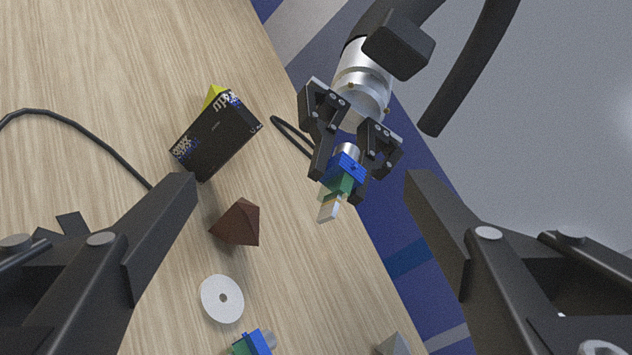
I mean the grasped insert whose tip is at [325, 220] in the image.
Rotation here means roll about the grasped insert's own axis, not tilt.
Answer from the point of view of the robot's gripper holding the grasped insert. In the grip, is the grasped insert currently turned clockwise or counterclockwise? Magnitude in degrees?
counterclockwise, 10°
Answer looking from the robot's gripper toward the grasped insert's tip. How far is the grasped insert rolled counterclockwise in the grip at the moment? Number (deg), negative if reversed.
10
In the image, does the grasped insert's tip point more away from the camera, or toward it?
toward
